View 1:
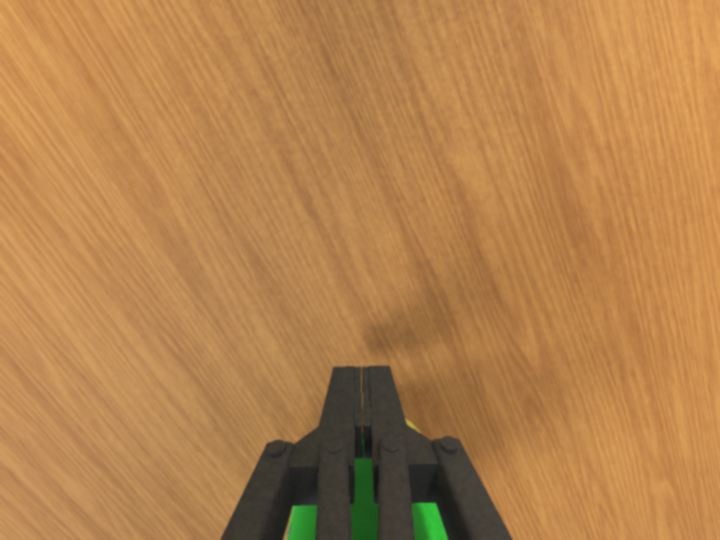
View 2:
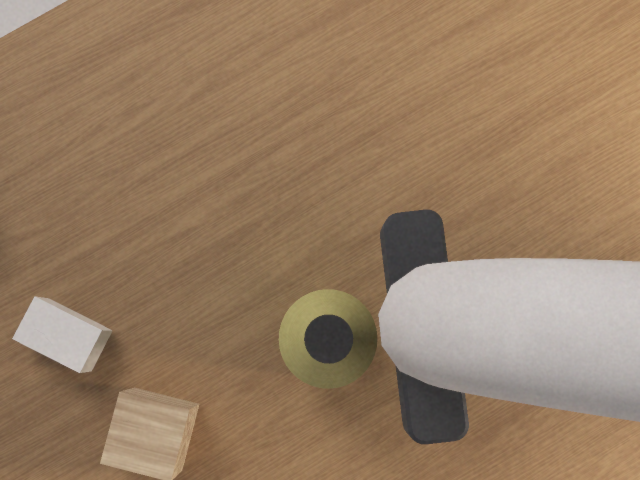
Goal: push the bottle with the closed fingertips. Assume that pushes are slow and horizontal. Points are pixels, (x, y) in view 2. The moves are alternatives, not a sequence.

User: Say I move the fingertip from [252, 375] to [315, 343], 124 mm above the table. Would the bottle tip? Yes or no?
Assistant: Yes

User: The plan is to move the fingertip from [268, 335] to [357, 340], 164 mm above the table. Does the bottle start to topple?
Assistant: Yes
